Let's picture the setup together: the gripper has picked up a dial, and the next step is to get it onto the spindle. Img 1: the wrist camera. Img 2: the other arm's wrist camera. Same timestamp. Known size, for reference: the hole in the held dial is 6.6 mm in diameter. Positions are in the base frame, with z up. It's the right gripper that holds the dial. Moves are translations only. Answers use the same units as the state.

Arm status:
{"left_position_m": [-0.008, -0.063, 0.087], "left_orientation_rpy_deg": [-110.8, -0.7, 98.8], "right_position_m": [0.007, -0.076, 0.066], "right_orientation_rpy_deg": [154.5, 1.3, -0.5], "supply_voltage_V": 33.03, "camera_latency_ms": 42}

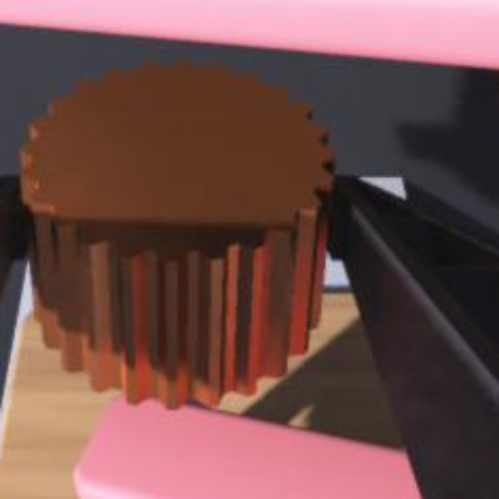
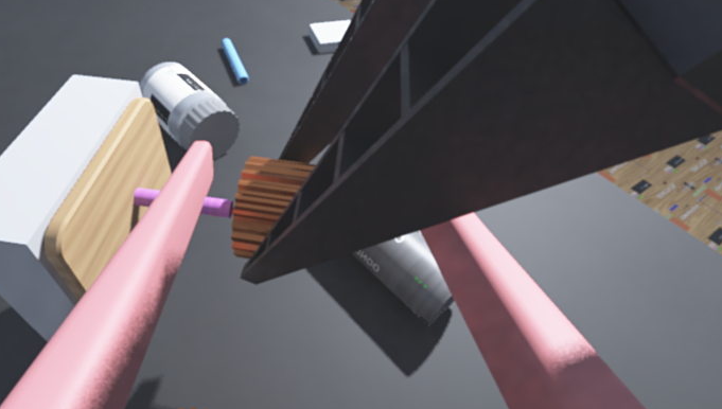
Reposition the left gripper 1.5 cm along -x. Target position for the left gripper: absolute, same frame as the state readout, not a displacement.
[-0.023, -0.063, 0.087]
